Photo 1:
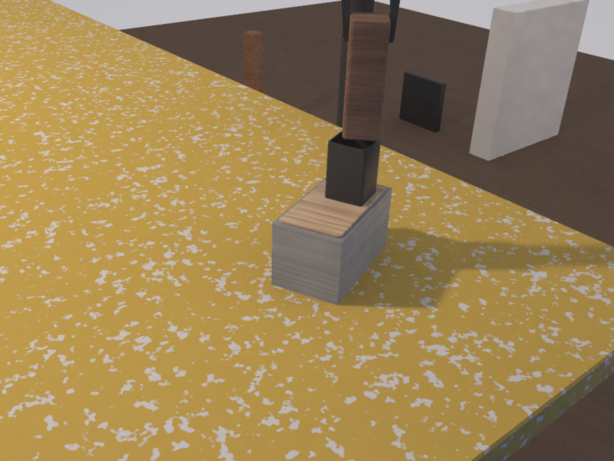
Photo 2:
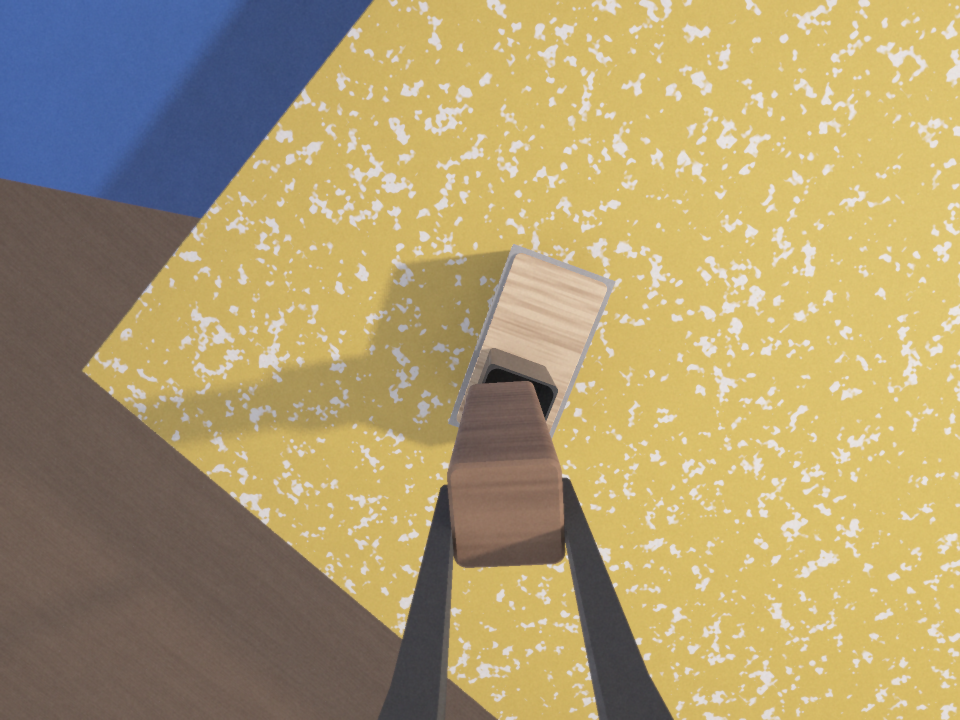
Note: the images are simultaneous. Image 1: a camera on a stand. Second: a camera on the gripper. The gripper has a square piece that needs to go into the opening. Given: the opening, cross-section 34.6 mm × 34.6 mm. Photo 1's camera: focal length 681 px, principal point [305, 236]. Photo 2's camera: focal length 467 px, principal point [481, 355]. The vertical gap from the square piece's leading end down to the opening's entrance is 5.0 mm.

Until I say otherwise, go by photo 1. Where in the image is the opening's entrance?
[354, 139]
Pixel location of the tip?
[360, 133]
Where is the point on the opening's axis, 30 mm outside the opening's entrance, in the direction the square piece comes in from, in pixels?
[357, 106]
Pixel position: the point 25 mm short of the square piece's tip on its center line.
[362, 106]
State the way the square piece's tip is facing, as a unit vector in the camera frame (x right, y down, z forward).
[-0.04, 0.87, 0.50]
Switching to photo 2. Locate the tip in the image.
[502, 413]
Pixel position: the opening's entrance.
[511, 408]
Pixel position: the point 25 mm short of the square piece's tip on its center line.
[503, 429]
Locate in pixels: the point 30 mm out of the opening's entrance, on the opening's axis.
[513, 427]
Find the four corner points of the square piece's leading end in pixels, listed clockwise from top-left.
[470, 386], [531, 382], [534, 440], [474, 444]
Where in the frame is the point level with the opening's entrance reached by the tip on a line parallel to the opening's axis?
[502, 410]
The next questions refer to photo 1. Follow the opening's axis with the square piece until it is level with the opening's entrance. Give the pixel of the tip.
[360, 139]
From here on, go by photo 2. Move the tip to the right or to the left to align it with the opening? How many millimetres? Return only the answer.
4.7 mm right
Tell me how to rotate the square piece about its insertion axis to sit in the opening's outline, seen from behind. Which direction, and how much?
Clockwise, 24 degrees
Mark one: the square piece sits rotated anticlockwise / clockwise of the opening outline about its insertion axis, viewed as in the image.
anticlockwise
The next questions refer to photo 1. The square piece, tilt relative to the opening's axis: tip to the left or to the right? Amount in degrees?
0 degrees
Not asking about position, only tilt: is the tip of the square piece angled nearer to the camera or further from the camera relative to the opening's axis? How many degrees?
0 degrees
